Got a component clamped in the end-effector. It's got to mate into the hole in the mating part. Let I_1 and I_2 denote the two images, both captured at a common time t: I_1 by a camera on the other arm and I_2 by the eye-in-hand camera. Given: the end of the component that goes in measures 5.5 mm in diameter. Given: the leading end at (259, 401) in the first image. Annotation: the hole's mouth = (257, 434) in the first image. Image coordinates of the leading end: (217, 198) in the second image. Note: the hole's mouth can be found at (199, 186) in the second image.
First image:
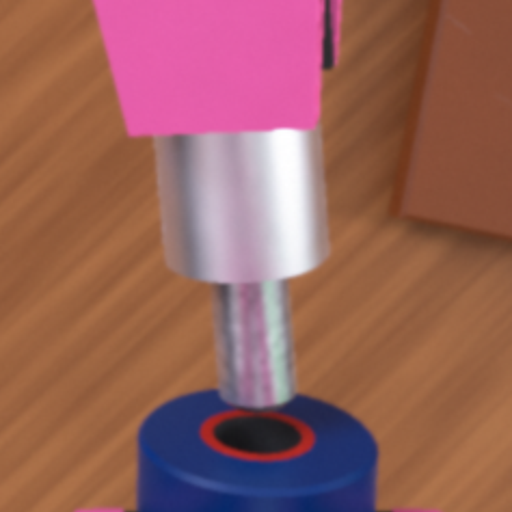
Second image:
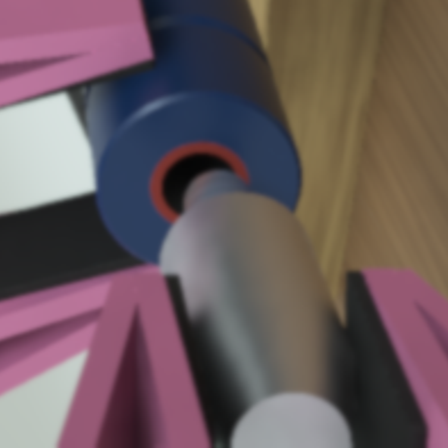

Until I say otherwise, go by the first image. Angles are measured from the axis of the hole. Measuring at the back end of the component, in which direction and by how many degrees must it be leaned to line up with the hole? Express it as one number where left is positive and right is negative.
-6°
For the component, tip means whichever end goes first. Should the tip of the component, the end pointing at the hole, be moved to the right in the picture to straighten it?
No
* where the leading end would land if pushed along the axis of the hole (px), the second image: (214, 185)
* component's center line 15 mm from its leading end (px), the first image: (242, 199)
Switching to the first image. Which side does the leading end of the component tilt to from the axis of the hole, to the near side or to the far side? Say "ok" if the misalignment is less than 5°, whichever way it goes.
ok
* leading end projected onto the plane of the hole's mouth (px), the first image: (258, 427)
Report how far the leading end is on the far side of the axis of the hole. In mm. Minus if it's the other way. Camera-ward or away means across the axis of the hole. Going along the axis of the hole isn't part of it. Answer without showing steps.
1
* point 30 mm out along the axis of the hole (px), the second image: (254, 429)
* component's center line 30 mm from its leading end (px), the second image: (278, 404)
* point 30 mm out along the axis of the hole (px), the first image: (271, 20)
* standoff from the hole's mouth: 2 mm
